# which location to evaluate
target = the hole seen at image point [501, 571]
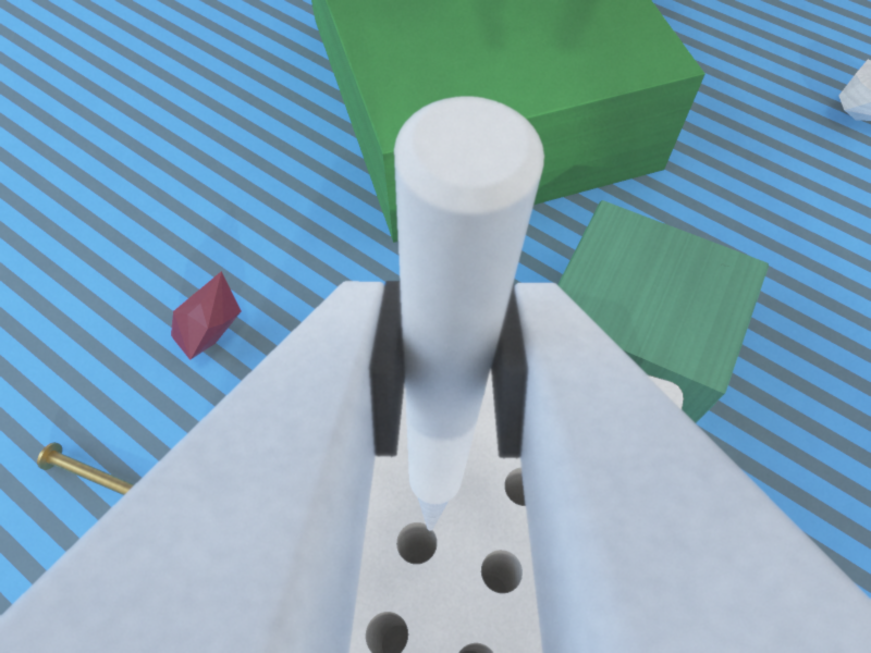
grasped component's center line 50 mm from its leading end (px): [436, 471]
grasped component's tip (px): [430, 527]
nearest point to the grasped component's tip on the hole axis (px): [506, 561]
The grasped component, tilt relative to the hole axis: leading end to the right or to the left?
left
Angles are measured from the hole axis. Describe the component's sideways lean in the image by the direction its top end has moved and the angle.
Right, 2.2°
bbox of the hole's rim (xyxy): [481, 549, 522, 593]
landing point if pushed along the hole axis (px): [431, 539]
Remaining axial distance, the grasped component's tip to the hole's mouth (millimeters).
Can't tell exactly when looking along the axis: roughly 5 to 23 mm. A look from the side would help.
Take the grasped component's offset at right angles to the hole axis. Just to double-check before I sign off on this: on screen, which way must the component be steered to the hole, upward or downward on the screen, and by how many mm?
Downward, 7.3 mm
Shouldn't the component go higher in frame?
No
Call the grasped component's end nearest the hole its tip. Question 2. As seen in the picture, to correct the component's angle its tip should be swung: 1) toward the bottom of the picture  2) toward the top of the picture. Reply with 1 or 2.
1
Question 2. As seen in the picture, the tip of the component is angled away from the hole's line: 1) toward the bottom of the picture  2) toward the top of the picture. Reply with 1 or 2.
2
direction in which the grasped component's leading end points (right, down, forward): [-0.02, 0.44, 0.90]
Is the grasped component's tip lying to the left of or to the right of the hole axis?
left
